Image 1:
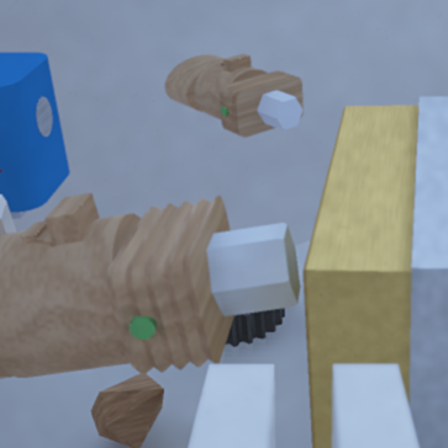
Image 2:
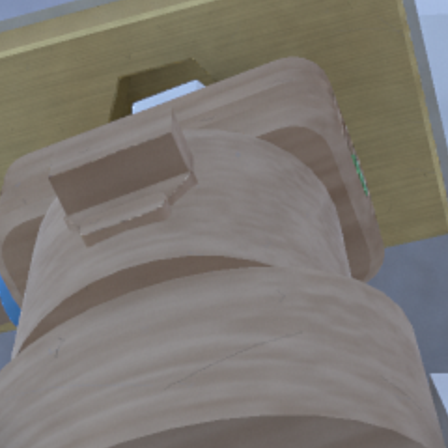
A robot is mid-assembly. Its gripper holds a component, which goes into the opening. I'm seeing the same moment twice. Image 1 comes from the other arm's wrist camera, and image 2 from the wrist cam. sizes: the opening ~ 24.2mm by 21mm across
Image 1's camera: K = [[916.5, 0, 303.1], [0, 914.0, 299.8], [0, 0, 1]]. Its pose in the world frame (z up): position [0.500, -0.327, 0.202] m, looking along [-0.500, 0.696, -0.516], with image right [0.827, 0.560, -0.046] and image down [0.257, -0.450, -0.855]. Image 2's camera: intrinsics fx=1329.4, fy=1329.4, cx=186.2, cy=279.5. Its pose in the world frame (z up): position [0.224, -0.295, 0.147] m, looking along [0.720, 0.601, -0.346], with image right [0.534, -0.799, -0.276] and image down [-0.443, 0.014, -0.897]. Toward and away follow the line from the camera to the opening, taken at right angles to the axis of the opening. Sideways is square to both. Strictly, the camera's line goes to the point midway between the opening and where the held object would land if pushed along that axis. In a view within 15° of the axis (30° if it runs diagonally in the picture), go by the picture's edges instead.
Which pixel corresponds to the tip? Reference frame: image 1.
x=292, y=263

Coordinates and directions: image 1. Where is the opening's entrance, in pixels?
x=325, y=258

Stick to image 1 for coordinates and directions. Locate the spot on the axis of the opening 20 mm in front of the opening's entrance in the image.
x=245, y=257

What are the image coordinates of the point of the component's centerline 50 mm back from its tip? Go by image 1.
x=97, y=293

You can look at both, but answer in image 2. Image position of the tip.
x=186, y=139

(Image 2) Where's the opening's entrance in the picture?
x=174, y=130

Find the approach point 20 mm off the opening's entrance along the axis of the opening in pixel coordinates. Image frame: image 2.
x=157, y=168

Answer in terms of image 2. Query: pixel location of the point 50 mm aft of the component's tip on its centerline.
x=186, y=302

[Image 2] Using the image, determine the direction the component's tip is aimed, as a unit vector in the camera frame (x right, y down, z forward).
[0.00, -0.50, 0.87]

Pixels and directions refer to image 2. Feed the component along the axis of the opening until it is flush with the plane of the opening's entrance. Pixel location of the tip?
x=192, y=124

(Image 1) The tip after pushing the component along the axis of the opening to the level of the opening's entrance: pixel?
x=324, y=264

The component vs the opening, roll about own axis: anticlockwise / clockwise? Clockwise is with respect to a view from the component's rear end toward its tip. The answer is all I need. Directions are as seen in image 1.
anticlockwise

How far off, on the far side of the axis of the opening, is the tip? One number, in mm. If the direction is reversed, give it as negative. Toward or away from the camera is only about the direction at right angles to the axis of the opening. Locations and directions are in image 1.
-2.8

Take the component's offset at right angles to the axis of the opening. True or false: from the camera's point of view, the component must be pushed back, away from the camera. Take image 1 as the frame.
True

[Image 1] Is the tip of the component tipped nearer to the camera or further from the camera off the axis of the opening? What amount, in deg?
0°
